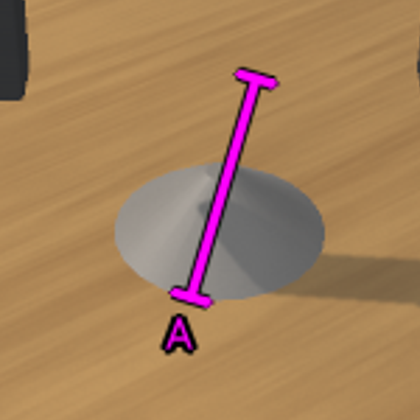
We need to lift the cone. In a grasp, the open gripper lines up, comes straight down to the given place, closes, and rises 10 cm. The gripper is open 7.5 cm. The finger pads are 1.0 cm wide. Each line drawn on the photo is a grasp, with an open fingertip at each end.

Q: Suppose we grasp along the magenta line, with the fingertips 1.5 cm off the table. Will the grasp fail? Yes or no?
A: Yes
